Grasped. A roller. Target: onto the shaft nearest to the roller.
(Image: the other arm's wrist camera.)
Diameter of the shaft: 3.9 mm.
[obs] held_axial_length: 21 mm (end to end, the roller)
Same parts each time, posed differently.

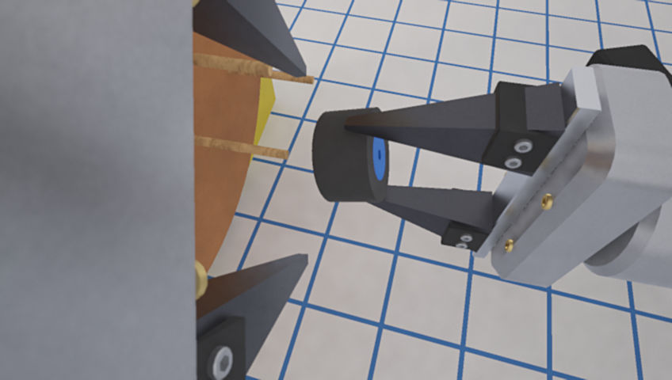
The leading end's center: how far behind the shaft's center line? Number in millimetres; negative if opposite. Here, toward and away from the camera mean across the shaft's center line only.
3
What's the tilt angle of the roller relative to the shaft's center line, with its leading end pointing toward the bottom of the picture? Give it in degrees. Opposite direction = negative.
11
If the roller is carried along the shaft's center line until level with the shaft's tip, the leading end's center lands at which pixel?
[290, 150]
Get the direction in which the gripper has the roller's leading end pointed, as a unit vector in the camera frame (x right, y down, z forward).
[-0.94, 0.01, 0.34]
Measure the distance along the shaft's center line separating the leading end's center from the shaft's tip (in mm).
16 mm

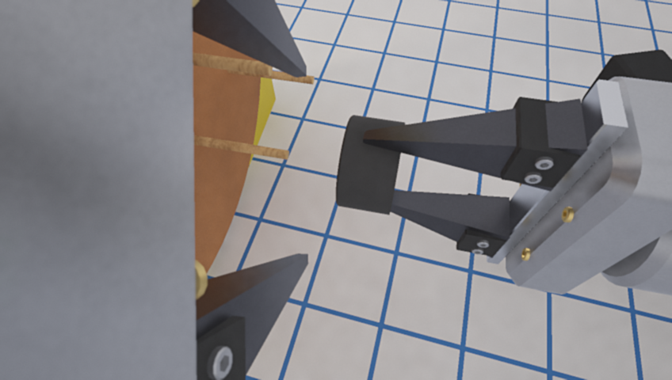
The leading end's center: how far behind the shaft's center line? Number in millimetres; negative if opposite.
1
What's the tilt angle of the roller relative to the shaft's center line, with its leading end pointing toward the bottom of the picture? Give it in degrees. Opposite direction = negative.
0
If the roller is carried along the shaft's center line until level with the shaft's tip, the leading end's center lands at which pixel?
[288, 151]
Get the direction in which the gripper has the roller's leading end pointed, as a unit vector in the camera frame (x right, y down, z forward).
[-0.98, -0.17, 0.12]
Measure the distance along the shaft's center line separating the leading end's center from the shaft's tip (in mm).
23 mm

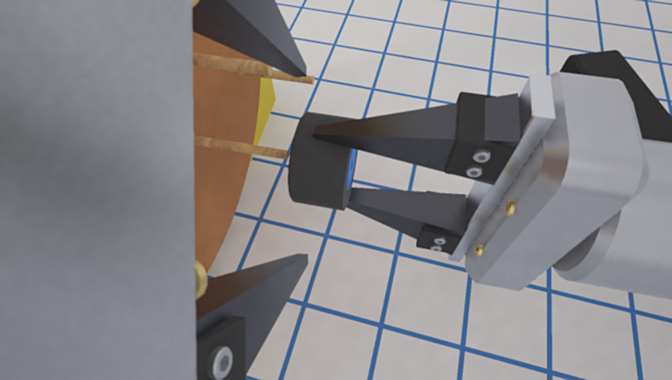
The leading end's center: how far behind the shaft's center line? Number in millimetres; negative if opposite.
0
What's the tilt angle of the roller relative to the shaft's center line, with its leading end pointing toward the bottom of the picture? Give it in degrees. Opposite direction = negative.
0
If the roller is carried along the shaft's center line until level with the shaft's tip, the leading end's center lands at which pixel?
[287, 155]
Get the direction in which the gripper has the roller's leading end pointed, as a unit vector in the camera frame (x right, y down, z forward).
[-0.98, -0.17, 0.12]
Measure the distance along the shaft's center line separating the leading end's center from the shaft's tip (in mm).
5 mm

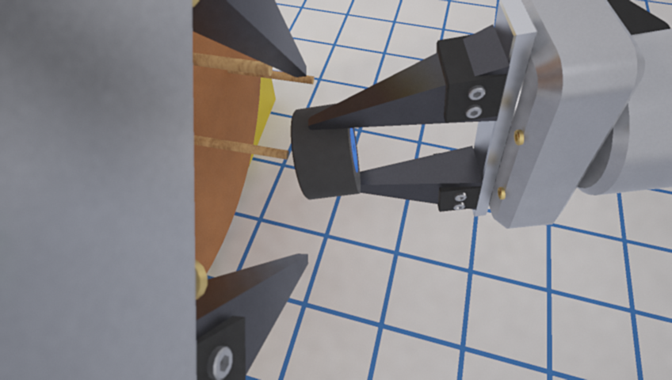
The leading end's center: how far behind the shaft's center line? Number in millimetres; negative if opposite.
1
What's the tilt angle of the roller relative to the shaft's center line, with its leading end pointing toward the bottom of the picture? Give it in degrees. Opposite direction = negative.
17
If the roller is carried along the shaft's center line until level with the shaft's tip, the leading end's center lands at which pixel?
[288, 152]
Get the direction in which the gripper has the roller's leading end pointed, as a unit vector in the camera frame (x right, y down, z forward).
[-0.98, 0.12, 0.14]
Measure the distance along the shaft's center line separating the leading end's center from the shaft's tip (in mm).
6 mm

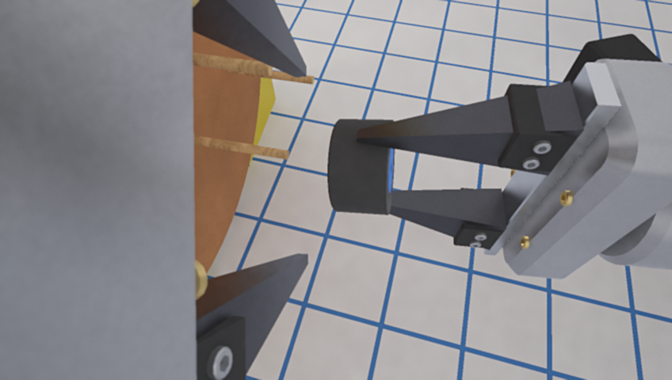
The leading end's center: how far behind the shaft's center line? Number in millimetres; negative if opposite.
-1
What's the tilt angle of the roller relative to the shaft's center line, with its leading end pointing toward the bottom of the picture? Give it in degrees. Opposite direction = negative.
7
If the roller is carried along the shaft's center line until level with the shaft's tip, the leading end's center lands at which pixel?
[286, 157]
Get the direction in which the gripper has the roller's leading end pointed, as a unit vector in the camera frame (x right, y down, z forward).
[-0.98, -0.05, 0.21]
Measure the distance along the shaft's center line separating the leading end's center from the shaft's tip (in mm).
21 mm

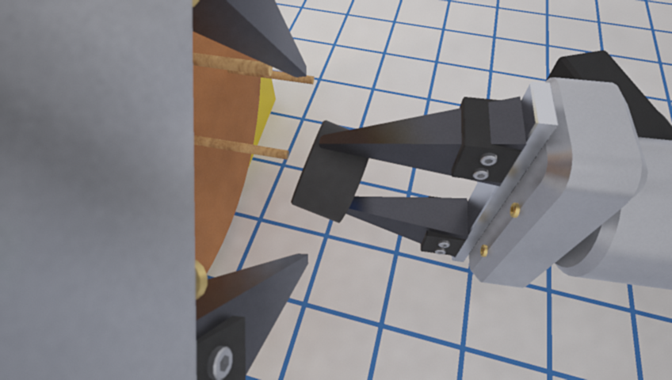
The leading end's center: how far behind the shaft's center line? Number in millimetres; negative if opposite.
1
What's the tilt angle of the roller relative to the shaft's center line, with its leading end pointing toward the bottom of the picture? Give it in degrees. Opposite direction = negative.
-13
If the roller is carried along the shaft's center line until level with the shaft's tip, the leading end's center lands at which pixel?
[287, 158]
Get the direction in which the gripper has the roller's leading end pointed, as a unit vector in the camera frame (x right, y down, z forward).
[-0.93, -0.37, -0.07]
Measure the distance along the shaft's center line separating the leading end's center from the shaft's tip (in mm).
8 mm
